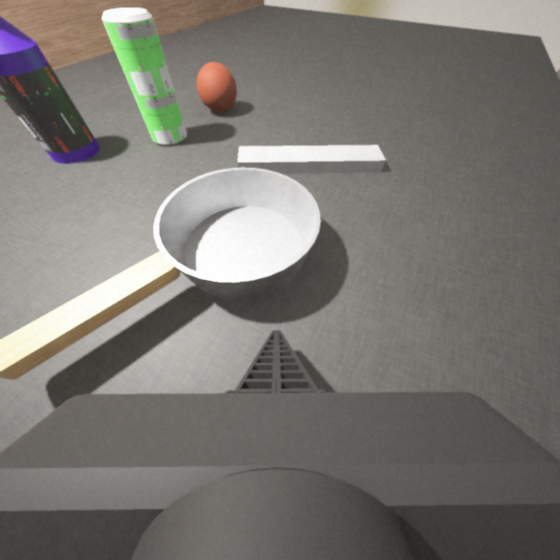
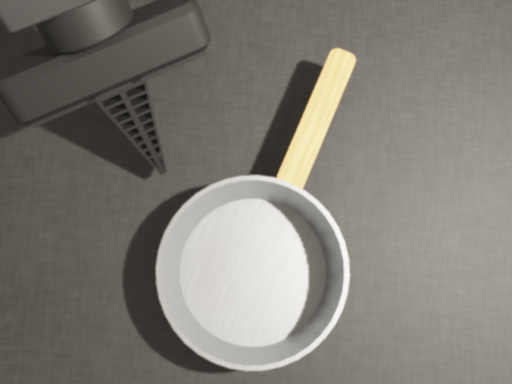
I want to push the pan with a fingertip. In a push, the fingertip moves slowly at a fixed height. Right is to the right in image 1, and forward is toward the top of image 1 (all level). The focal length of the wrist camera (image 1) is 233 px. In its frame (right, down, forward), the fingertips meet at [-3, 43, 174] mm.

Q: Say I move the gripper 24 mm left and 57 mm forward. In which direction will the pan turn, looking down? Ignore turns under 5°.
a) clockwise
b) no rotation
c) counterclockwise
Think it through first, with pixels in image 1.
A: The push goes from [276, 337] to [249, 275].
In image 1, it goes mostly up.
The center of mass is at [235, 240].
The push's line passes through the center of mass.
Pushing up, through the center of mass, slides it with almost no turn.
Answer: b

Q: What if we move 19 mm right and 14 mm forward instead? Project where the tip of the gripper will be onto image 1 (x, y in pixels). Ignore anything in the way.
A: [300, 320]

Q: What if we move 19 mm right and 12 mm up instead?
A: [303, 332]

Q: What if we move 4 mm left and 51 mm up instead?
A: [269, 306]

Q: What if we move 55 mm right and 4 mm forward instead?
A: [348, 333]

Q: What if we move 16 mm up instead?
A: [276, 329]
